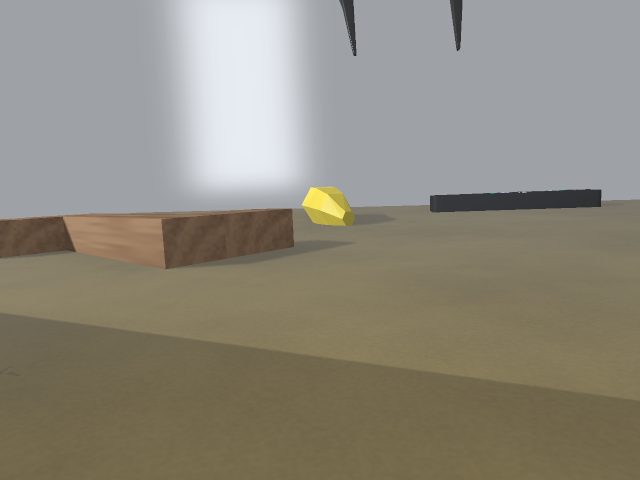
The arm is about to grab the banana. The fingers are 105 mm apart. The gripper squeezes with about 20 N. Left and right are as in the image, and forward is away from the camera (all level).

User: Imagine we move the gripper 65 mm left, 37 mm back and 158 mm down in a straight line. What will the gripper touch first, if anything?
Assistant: Nothing
